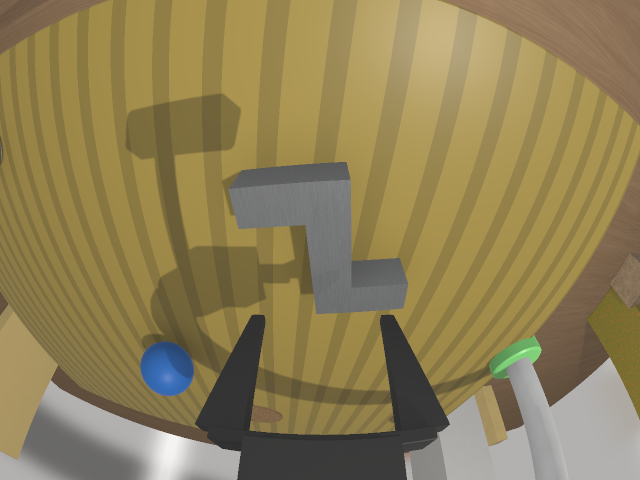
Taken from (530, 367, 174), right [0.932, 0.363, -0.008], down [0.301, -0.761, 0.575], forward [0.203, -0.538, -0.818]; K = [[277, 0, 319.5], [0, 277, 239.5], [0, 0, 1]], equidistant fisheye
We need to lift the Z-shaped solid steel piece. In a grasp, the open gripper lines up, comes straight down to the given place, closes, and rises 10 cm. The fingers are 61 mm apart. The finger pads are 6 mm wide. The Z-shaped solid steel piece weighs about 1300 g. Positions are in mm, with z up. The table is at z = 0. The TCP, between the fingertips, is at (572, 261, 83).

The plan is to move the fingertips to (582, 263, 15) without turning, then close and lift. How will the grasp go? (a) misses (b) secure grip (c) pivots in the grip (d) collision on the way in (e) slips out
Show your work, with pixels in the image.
Open fingertips: (293, 244) and (378, 244)
Their height above the table: 15 mm
Way in: clear.
The fingers overlap it by 16 mm from their tips.
Width at the pads: 28 mm
Once gripped, the pads press on it head-on.
Weight: about 1300 g
Center of mass: (330, 245), 1 mm horizontally from the middle of where it's gripped
The pads can hold that.
Answer: b

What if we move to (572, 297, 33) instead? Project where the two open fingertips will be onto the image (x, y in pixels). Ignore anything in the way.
(293, 214) and (395, 215)

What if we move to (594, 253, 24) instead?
(303, 267) and (387, 267)
